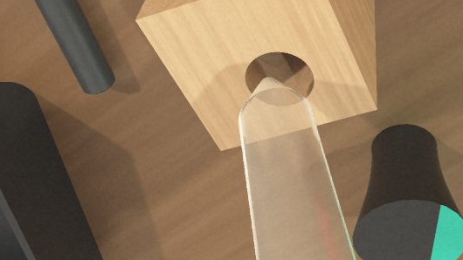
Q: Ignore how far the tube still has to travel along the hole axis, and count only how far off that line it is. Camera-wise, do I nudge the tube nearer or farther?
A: farther

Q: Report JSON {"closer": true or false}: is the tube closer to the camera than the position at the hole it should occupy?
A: {"closer": true}

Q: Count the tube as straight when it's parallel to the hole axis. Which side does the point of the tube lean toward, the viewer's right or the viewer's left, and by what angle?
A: The viewer's left, 11.6°

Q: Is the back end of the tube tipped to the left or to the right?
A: right

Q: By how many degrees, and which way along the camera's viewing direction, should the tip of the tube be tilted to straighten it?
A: 8.6° toward the camera

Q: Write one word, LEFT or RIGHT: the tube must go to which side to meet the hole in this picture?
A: RIGHT

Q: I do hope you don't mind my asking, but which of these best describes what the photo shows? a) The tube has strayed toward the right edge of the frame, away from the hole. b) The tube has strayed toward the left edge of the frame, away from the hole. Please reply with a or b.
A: b
